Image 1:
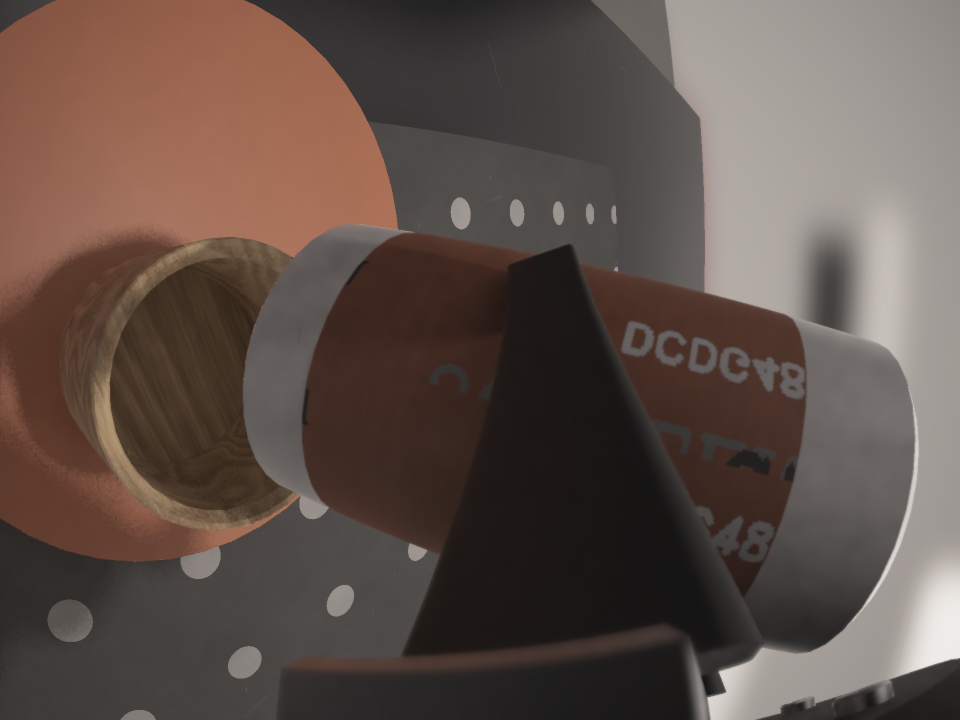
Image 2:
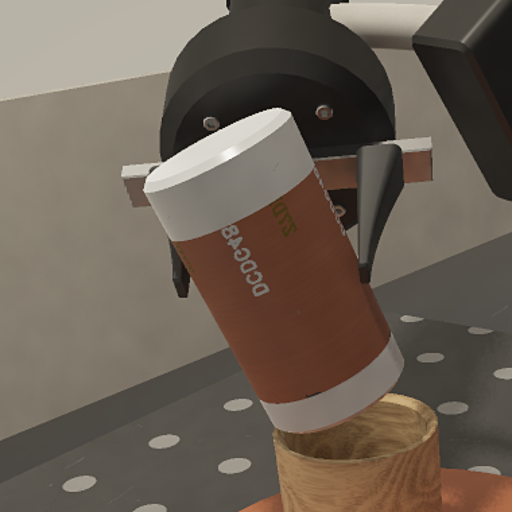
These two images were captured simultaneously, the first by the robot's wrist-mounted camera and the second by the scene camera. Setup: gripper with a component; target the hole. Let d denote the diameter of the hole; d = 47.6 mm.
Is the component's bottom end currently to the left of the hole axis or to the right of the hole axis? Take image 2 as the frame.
left

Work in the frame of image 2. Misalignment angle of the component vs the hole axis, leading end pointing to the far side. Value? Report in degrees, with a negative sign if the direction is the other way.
+2

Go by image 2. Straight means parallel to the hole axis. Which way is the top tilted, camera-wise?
Toward the camera.

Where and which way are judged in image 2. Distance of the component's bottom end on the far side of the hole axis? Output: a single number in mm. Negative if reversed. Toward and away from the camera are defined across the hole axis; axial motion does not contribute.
-11.3

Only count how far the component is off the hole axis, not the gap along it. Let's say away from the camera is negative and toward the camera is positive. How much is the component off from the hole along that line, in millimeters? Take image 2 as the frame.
+11.3 mm

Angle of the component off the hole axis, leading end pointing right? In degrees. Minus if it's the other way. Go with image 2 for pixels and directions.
+19

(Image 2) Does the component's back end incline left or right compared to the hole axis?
left
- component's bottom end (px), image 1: [331, 358]
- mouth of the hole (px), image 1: [236, 389]
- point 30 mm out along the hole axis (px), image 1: [334, 420]
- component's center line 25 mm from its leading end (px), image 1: [467, 399]
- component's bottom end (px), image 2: [339, 393]
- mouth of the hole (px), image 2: [354, 424]
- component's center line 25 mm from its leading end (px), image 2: [304, 325]
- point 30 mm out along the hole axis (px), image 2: [346, 338]
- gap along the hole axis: 16.1 mm
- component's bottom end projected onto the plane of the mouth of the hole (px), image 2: [343, 440]
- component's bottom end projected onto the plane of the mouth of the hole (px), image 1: [281, 349]
